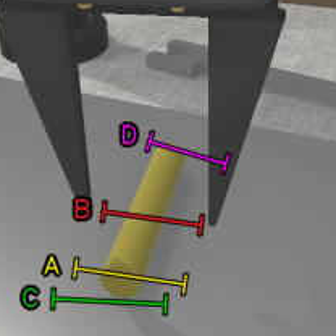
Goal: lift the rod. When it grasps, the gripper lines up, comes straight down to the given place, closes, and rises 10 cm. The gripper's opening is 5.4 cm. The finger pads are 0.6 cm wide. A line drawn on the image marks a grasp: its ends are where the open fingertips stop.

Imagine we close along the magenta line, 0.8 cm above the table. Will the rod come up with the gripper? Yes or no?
No
